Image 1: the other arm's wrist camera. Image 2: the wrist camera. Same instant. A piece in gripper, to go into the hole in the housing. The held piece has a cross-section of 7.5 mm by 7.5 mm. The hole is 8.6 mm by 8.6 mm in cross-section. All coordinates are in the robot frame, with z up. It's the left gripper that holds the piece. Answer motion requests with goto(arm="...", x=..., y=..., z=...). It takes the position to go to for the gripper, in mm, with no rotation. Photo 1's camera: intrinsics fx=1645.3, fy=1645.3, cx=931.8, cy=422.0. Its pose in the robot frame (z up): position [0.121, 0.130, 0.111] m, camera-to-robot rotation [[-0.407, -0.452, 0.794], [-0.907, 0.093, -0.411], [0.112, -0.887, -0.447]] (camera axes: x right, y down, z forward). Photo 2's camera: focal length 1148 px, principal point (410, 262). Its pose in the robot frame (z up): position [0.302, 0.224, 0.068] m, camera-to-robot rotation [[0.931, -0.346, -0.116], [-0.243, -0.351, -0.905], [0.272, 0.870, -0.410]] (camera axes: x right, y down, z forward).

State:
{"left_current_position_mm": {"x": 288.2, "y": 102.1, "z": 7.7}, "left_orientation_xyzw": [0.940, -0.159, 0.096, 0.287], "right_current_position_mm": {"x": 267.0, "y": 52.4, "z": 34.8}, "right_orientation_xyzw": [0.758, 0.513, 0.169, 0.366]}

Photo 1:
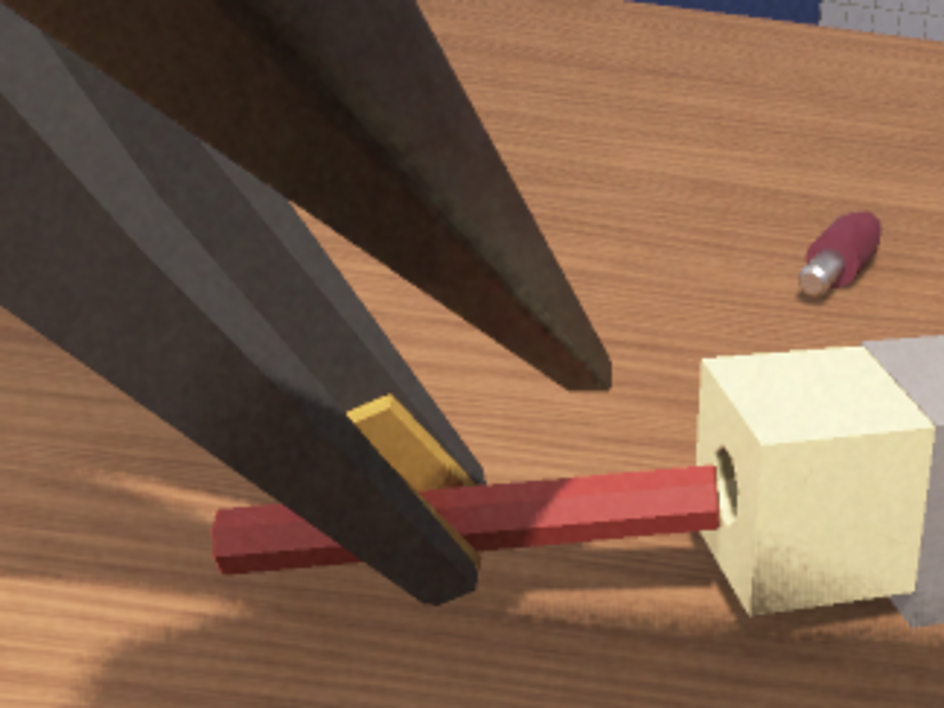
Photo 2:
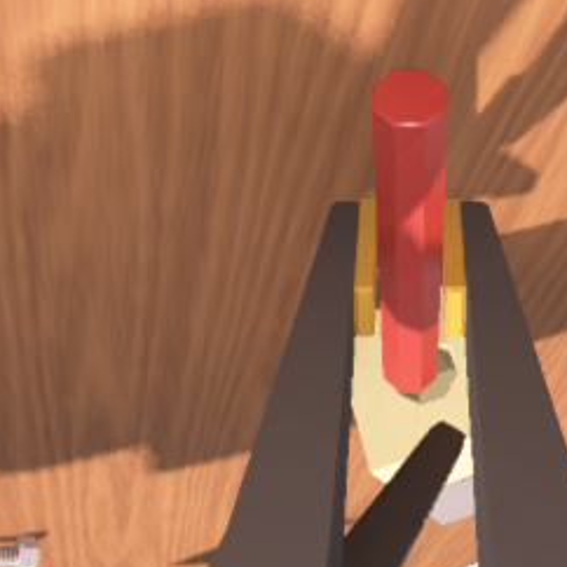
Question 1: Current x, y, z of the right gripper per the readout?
{"x": 267.0, "y": 52.4, "z": 34.8}
